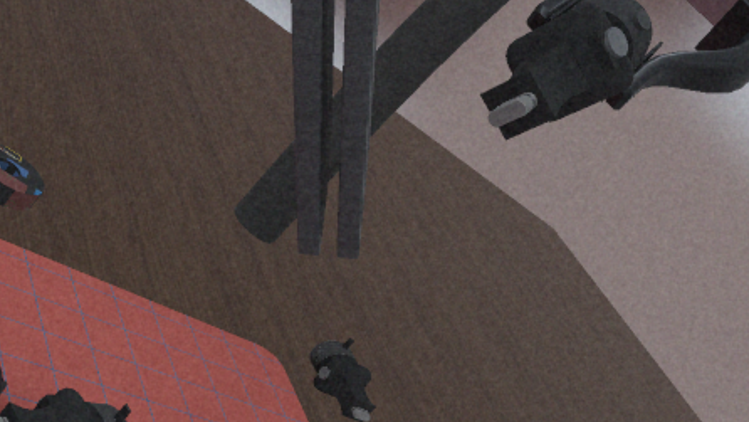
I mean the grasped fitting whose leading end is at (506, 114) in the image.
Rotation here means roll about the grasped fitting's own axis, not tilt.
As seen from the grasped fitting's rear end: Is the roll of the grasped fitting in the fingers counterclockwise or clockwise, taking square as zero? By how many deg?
Counterclockwise, 21.1 deg
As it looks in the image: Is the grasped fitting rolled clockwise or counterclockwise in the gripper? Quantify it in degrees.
Clockwise, 21.1 deg
